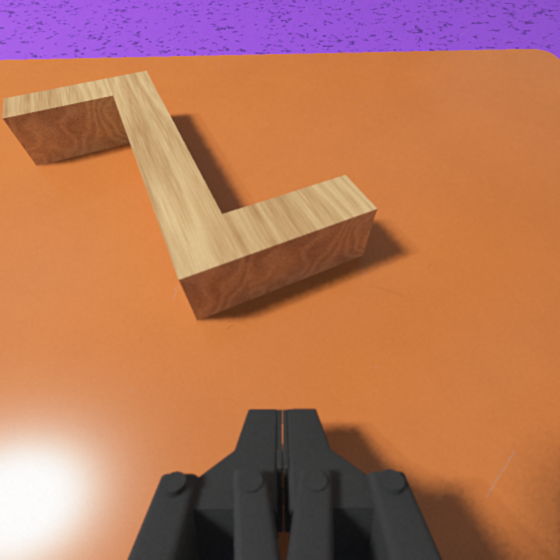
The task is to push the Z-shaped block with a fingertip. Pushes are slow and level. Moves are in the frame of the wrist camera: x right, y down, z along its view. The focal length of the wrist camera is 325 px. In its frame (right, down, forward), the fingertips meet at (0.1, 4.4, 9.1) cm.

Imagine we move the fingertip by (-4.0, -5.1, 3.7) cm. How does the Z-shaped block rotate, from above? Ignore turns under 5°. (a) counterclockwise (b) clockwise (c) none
c
